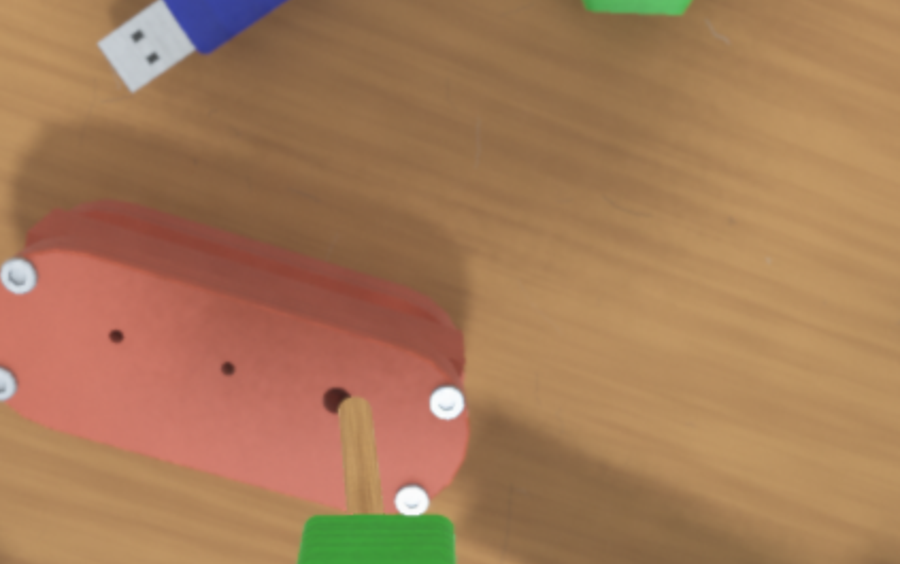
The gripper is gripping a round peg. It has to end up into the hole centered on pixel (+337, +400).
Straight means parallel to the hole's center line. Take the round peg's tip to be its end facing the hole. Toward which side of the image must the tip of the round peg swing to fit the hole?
Right

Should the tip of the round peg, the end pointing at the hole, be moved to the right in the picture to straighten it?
Yes

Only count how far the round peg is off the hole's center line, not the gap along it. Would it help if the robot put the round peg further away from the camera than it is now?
Yes

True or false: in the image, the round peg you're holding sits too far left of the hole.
False

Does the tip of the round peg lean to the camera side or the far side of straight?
It leans to the camera side, by 7°.

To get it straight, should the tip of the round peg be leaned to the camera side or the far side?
Lean it 7° to the far side.
